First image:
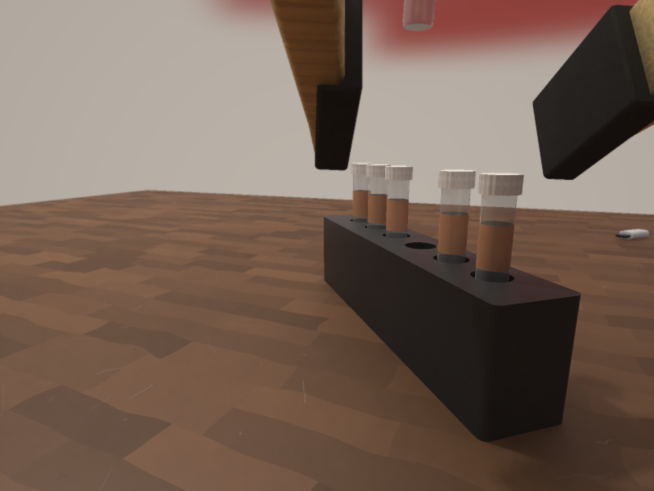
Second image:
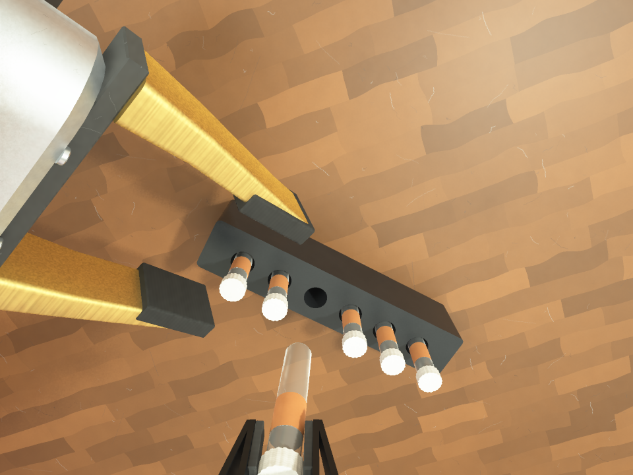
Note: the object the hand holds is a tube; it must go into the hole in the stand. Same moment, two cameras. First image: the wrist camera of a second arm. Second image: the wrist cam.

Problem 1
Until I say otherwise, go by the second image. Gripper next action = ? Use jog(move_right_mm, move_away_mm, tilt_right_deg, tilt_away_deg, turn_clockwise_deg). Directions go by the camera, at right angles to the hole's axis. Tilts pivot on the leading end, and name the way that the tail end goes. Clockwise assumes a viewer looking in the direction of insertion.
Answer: jog(6.3, 17.3, 3, 0, 0)
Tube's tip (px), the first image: (417, 27)
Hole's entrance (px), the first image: (420, 245)
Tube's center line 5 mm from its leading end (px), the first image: (419, 9)
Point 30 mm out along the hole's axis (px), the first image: (424, 166)
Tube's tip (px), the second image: (298, 352)
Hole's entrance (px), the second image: (315, 297)
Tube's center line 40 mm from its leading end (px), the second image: (285, 441)
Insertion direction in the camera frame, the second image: [0.00, -0.35, 0.94]
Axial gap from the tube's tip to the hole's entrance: 73 mm
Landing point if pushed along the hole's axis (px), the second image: (303, 266)
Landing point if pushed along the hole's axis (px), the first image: (407, 256)
